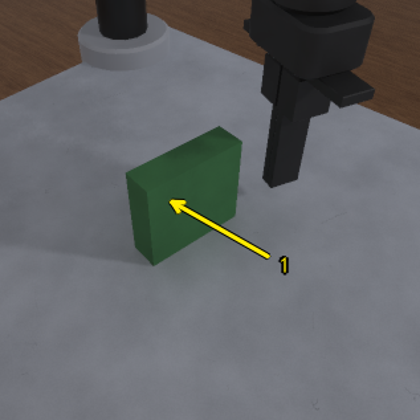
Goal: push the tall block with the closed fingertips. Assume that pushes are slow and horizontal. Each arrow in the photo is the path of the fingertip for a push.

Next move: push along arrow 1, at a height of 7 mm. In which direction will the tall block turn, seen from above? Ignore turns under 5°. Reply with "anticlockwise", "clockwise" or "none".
anticlockwise
